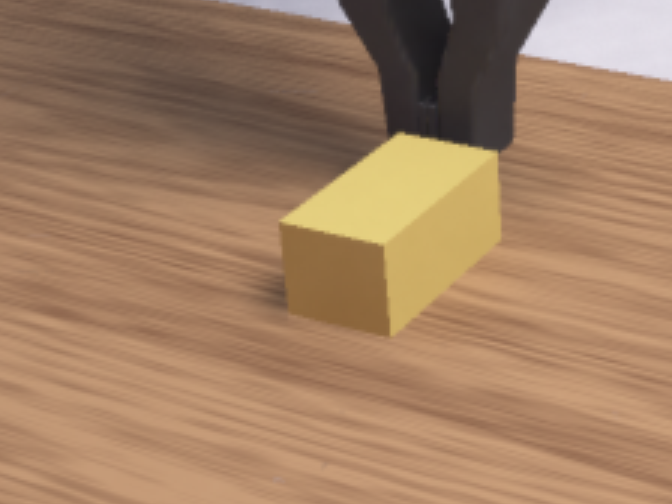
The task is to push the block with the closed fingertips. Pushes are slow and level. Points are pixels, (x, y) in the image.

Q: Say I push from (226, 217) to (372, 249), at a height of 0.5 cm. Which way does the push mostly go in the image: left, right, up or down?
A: right

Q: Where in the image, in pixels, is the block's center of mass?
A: (395, 231)

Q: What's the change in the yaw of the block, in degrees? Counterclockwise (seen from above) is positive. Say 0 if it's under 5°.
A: 0
